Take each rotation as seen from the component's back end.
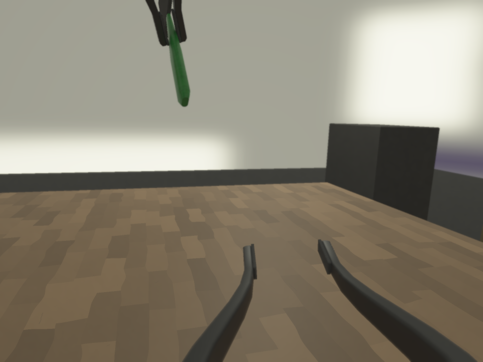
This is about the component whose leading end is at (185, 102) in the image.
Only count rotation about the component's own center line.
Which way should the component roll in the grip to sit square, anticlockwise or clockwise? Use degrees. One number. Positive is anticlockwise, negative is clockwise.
-16.0

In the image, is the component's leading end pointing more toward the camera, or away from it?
Toward
